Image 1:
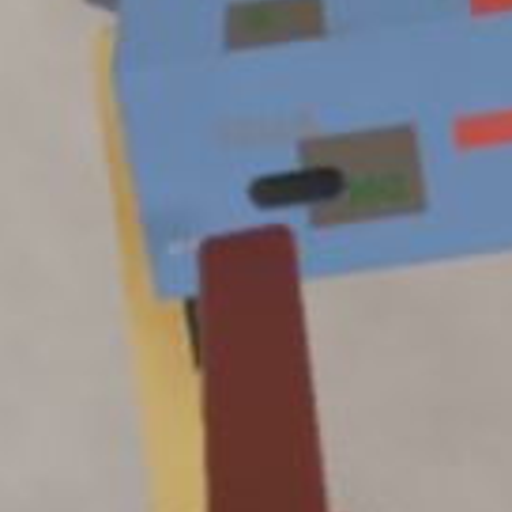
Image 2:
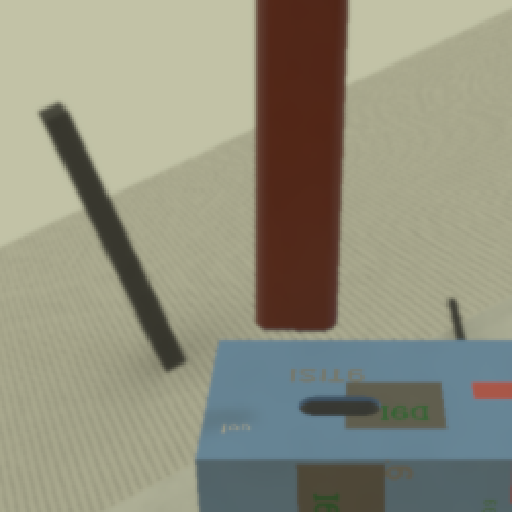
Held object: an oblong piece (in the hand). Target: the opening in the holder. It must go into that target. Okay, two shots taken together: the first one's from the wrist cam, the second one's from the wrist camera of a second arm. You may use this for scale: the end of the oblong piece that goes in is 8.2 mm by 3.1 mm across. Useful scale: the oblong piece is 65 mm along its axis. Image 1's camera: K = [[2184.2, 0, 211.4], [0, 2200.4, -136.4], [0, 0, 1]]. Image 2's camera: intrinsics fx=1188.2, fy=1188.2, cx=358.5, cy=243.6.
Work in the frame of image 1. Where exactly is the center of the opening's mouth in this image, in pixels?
(296, 188)

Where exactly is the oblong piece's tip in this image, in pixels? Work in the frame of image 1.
(245, 242)

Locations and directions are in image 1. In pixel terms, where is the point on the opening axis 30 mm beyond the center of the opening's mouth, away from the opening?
(305, 385)

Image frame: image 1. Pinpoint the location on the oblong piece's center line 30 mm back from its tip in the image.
(262, 457)

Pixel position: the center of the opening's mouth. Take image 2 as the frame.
(339, 405)

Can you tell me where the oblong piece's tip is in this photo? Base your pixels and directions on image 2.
(295, 326)

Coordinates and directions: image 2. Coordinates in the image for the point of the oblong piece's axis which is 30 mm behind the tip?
(301, 34)

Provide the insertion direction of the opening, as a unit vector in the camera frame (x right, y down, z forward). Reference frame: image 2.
[0.00, 0.89, 0.45]

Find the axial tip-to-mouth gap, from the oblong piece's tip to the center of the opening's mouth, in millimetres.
9.2 mm

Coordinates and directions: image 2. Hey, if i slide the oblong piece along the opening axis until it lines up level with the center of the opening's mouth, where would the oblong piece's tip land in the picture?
(298, 402)

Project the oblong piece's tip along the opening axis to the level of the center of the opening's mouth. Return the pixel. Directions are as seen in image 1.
(245, 189)

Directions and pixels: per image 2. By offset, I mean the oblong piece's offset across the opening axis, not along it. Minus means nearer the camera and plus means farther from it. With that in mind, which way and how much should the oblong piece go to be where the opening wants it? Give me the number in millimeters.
-0.8 mm

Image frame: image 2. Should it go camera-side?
Yes.

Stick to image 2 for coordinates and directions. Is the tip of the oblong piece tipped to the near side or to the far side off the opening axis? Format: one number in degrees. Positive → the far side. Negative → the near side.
0

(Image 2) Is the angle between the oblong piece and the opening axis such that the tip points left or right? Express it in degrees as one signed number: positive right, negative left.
-2
